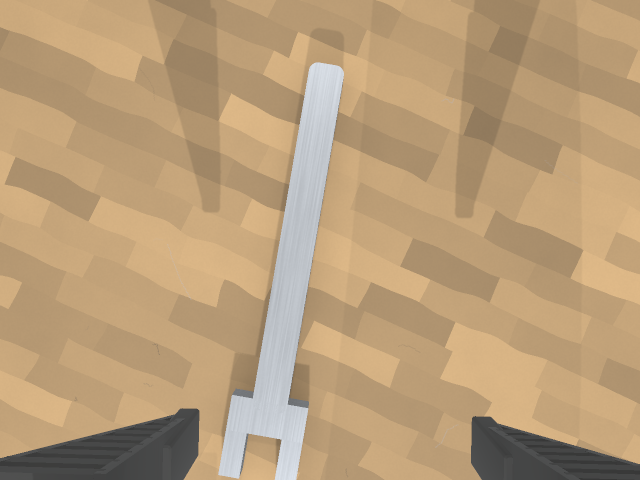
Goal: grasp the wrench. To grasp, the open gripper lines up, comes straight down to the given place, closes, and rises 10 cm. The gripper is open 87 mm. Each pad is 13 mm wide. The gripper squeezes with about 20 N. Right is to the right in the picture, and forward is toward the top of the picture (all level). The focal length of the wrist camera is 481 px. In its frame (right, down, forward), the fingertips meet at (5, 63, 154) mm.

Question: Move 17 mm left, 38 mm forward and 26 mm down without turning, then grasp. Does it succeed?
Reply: No
